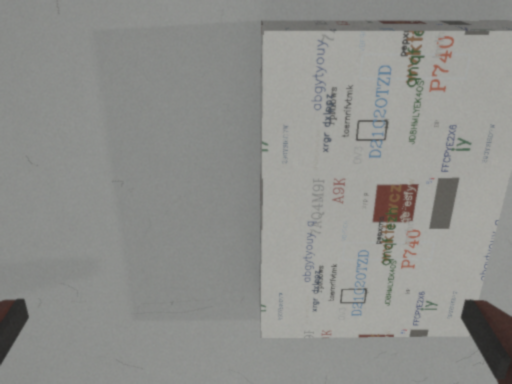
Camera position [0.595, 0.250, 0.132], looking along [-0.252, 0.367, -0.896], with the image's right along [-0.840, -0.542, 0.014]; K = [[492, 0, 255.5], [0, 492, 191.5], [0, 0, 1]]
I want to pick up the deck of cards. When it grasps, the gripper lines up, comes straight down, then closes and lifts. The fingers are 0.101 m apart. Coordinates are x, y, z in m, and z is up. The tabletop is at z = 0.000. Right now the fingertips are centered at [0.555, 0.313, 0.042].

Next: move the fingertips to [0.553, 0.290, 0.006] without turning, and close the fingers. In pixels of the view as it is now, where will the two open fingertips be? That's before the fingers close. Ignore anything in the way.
[117, 171] and [474, 173]

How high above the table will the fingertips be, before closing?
0.006 m

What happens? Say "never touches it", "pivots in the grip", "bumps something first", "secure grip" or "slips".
bumps something first
